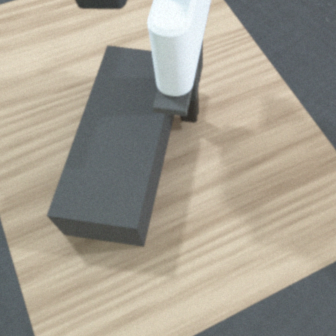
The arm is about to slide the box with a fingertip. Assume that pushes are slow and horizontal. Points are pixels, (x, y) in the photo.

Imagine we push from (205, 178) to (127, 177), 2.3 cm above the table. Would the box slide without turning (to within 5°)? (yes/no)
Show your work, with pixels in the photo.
In the photo, it goes mostly left.
The center of mass is at (124, 139).
The push's line passes below the center of mass.
Pushing left, below the center of mass, turns it clockwise.
Answer: no
